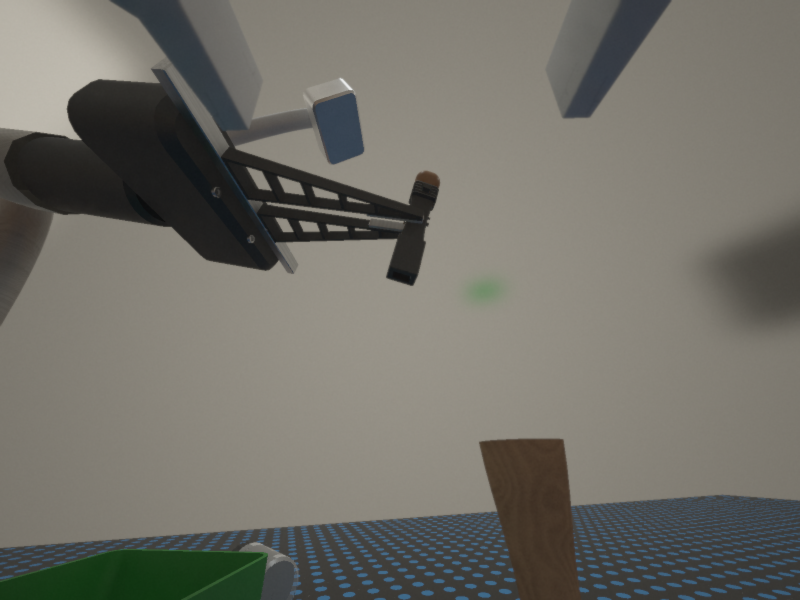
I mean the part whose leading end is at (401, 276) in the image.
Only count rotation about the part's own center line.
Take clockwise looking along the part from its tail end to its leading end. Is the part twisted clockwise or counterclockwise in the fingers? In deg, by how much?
13.9 degrees counterclockwise
